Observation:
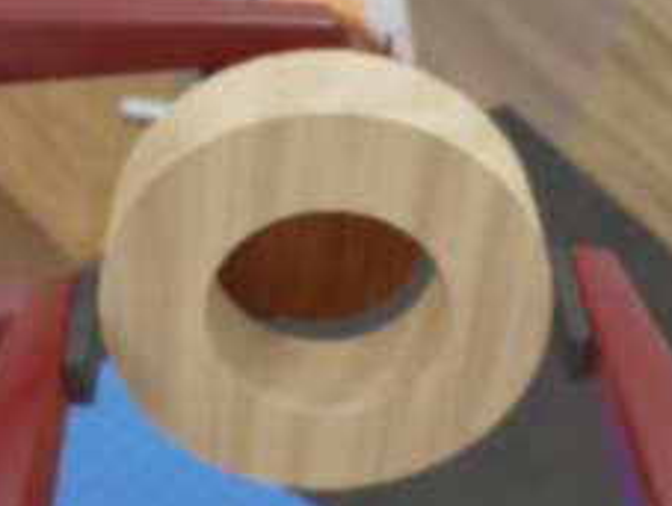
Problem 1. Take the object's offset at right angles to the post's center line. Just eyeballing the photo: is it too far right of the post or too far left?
It's too far right.
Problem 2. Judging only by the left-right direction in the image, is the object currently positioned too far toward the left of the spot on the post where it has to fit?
No
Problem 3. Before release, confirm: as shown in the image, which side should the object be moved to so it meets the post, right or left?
Left
